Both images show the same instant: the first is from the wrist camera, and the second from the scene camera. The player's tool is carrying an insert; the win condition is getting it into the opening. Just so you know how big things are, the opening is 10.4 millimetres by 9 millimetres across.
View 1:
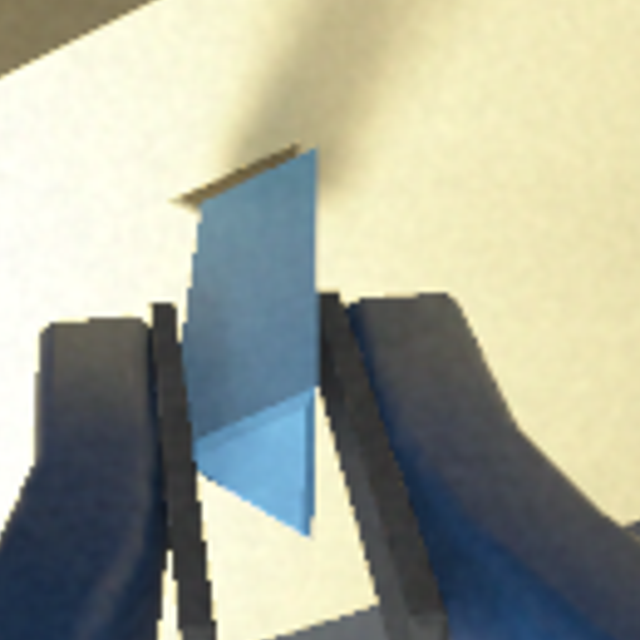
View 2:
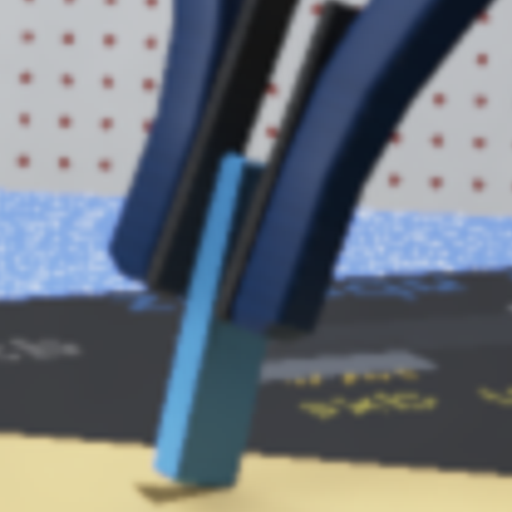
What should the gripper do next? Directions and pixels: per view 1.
Swing the insert's rear end 14 deg to the far side, pivoting on its tip. Move the insert 1.4 mm left and 1.0 mm to the far side. Then guide it straight in.

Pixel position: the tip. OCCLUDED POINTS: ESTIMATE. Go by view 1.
(277,203)

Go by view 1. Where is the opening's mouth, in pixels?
(257,203)

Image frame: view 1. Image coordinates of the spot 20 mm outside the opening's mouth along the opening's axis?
(244,400)

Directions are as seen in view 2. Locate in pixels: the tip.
(186,482)

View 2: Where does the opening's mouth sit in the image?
(170,491)

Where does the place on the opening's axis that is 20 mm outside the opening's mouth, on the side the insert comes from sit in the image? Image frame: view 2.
(176,303)

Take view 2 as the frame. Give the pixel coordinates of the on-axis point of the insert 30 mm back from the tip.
(246,203)

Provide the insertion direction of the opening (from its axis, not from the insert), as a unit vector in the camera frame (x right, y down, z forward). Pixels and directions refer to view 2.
[-0.03, 1.00, 0.03]

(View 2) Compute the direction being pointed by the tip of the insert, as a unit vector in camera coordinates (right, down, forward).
[-0.21, 0.97, -0.14]

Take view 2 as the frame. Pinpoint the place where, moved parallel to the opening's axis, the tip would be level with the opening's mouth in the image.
(186,492)

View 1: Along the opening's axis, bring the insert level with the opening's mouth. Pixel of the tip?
(277,194)
